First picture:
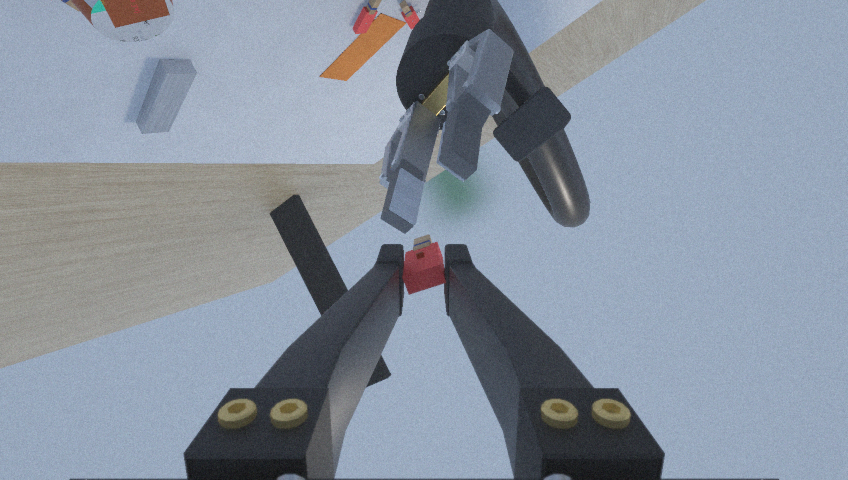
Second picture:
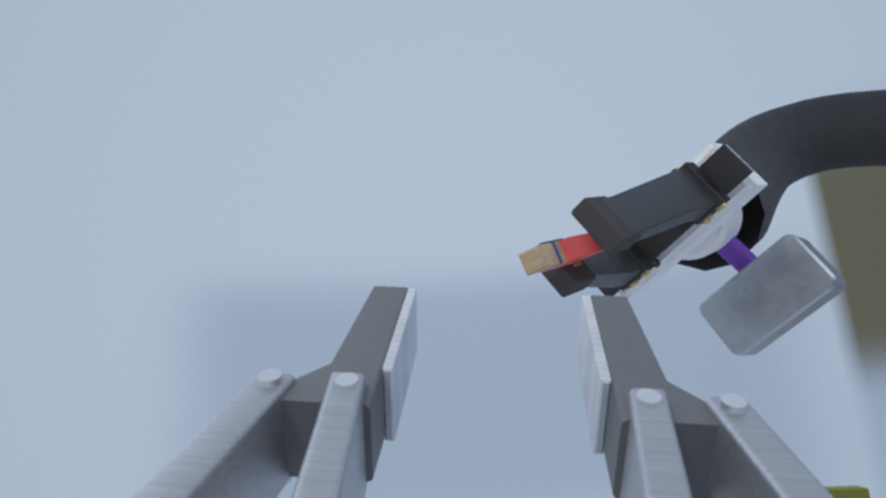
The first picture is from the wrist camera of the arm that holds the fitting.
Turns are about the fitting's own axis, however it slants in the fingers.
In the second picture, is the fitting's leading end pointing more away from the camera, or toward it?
Toward
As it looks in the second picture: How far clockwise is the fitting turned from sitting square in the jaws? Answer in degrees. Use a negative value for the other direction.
19
